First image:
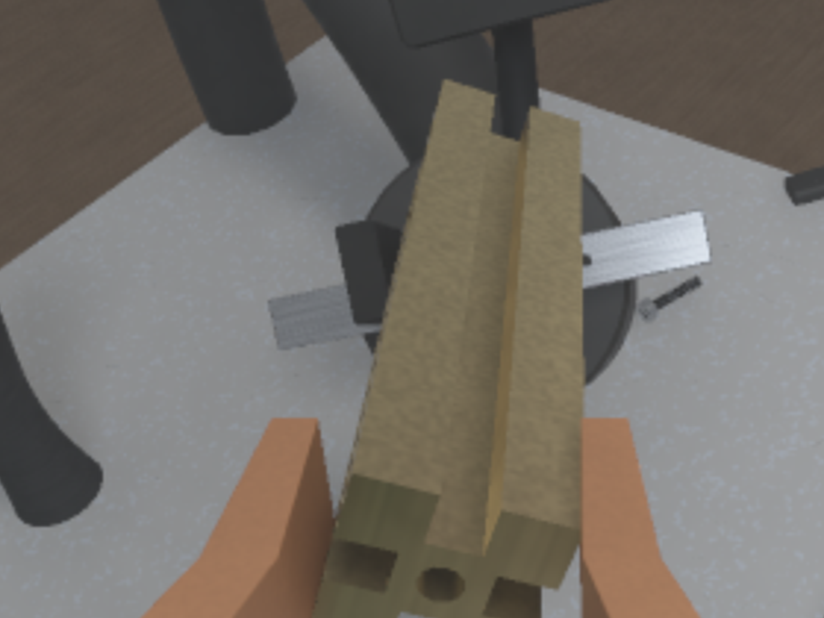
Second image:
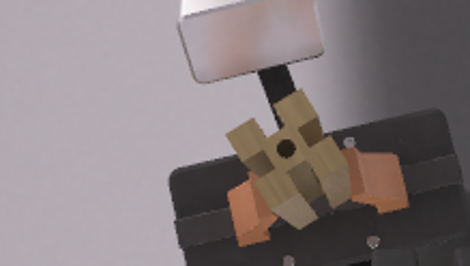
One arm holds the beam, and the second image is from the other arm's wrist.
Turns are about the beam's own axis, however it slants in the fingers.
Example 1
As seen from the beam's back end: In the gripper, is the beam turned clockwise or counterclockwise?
Clockwise
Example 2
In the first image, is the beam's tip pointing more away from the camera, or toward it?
Away
